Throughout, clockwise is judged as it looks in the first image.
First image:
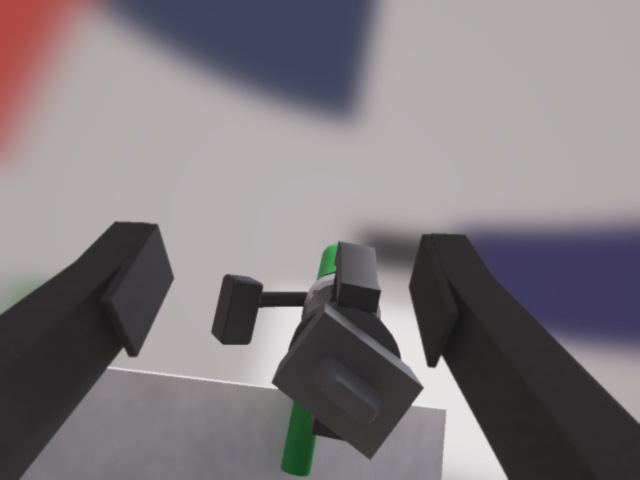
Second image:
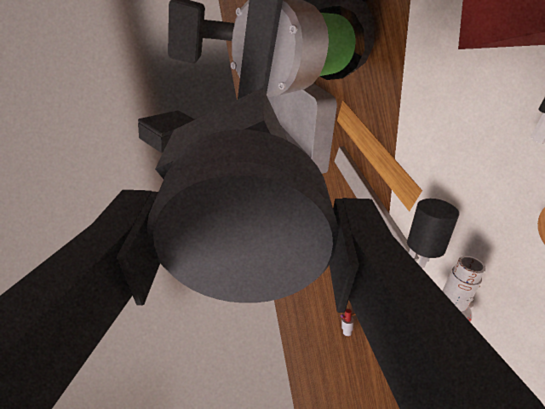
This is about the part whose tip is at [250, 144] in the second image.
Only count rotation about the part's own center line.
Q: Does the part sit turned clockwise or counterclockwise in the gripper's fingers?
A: clockwise

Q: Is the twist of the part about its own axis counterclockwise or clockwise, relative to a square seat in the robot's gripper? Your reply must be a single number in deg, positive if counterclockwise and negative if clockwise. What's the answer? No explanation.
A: -26
